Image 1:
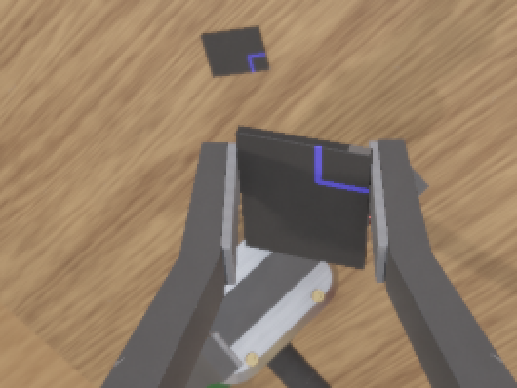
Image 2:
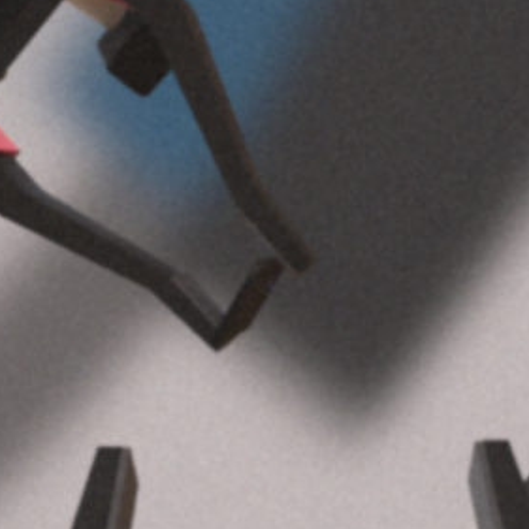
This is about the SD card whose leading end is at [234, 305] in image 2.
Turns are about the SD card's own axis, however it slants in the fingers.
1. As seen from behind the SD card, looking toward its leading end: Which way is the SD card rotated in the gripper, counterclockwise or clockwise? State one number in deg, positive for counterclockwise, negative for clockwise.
-15
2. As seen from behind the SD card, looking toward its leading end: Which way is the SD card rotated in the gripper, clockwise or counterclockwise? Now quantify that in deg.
15° clockwise
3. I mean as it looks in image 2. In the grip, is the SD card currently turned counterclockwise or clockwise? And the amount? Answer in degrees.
15° counterclockwise
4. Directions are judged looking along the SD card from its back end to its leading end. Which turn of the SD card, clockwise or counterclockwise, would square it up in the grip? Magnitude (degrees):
15° counterclockwise
